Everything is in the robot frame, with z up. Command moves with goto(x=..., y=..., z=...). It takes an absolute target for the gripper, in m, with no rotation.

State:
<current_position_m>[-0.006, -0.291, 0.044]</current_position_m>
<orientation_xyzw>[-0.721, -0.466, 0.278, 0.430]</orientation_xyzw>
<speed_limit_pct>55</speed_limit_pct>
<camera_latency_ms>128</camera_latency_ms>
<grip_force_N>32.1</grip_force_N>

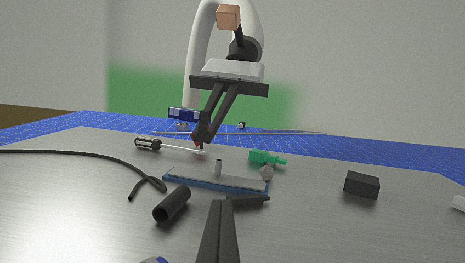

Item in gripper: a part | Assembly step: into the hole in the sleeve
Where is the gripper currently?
[-0.006, -0.291, 0.044]
